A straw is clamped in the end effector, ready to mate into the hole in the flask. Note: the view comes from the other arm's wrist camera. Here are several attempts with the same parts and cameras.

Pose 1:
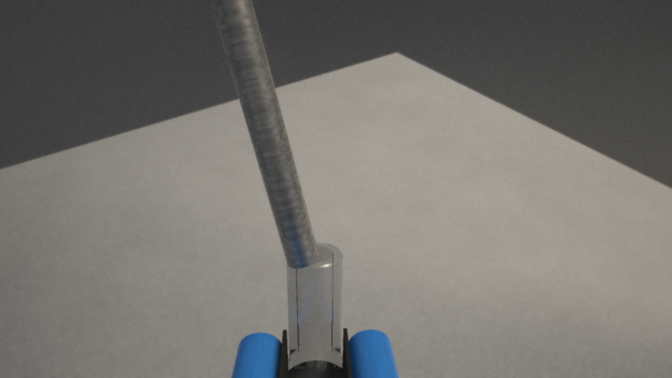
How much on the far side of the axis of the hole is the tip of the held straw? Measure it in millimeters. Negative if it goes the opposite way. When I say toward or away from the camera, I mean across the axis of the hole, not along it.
-5.9

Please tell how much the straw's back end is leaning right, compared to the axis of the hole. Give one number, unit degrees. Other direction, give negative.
-13

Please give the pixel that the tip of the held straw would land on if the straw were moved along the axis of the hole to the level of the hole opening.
[303, 264]

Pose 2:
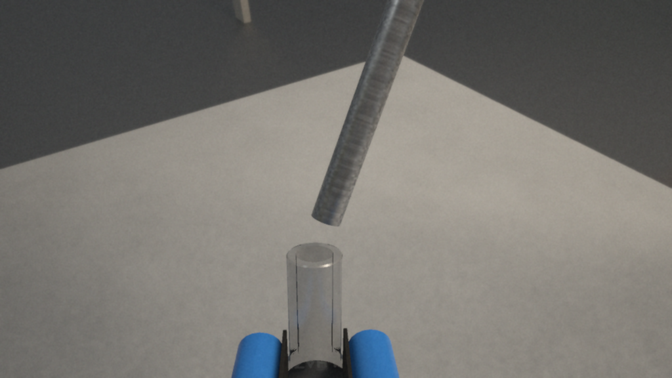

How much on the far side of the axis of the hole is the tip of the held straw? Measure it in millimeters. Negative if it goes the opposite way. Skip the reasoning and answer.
3.1

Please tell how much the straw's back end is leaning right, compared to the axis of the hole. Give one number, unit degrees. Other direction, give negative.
19

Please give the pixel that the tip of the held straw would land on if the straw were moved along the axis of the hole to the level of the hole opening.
[325, 248]

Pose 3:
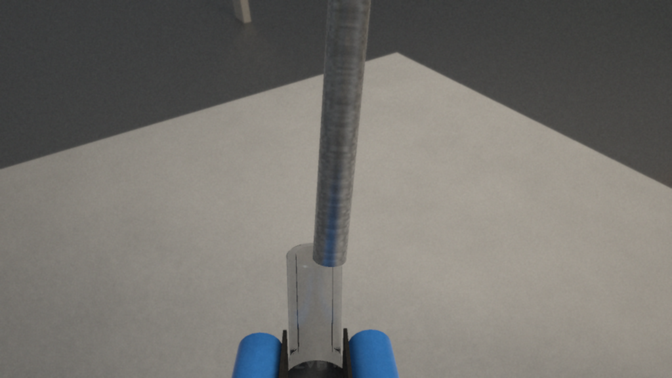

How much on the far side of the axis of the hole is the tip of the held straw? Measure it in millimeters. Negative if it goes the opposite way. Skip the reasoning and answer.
-8.6

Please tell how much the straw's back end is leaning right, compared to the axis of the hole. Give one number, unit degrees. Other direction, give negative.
4

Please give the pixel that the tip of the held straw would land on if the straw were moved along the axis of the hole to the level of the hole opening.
[329, 268]

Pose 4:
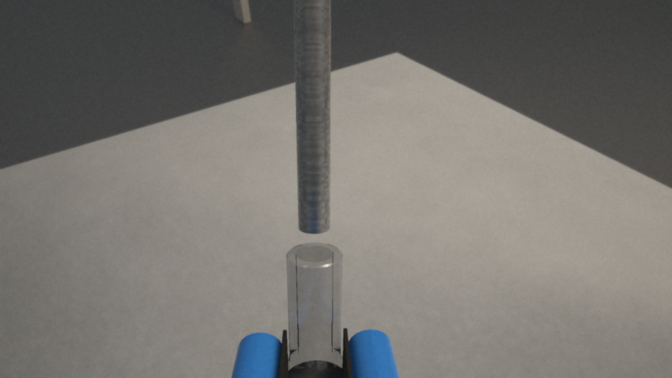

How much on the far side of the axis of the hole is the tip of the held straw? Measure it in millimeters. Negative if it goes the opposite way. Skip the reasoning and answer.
0.0

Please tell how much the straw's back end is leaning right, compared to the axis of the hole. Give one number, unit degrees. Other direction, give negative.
0

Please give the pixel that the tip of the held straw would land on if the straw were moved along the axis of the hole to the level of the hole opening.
[314, 253]

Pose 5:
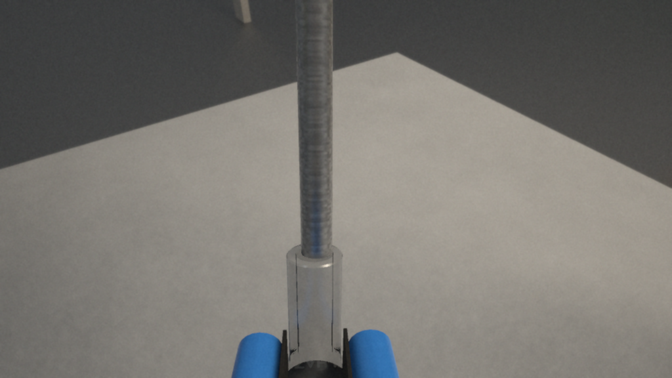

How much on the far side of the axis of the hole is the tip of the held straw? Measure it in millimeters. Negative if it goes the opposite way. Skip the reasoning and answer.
-0.4

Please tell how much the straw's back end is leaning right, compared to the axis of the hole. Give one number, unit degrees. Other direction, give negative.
0

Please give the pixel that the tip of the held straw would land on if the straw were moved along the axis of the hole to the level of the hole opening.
[316, 254]

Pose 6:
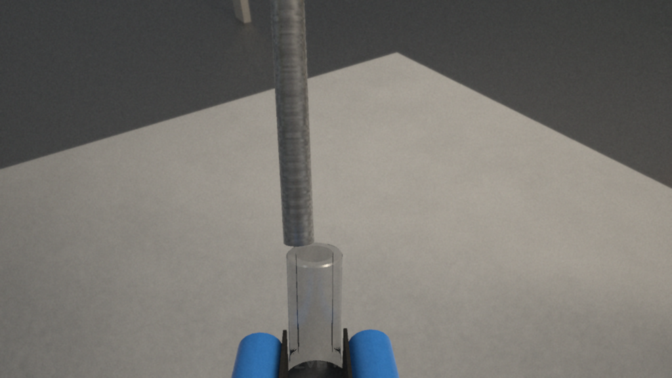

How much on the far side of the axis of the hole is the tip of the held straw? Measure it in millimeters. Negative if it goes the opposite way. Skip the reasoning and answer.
2.4

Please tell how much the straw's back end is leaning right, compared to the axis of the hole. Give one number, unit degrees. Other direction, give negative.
-2

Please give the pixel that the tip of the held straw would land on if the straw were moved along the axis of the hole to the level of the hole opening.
[299, 250]

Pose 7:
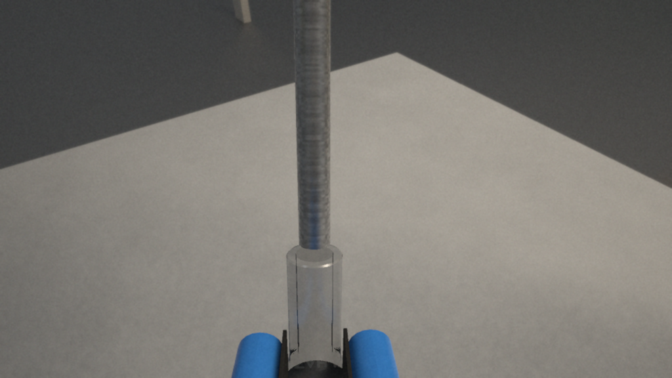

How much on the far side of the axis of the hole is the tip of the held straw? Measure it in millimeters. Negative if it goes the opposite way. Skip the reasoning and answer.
0.0

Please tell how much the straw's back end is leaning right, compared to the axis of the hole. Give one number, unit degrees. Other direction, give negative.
0

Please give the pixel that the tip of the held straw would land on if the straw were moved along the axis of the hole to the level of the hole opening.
[314, 253]

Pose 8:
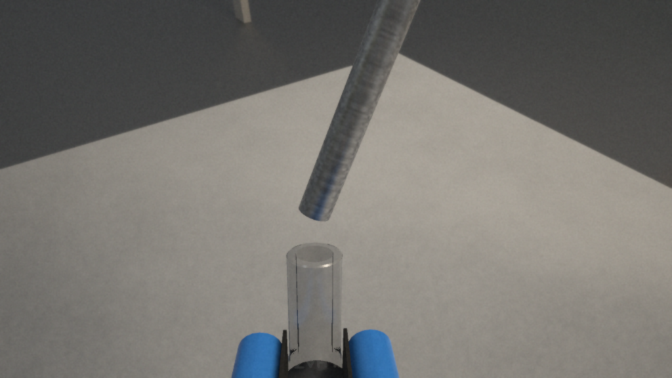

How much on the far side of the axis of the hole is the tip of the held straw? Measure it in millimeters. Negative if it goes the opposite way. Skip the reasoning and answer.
-3.3

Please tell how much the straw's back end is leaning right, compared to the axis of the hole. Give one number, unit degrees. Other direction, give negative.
20

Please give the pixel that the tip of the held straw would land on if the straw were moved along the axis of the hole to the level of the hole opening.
[314, 259]
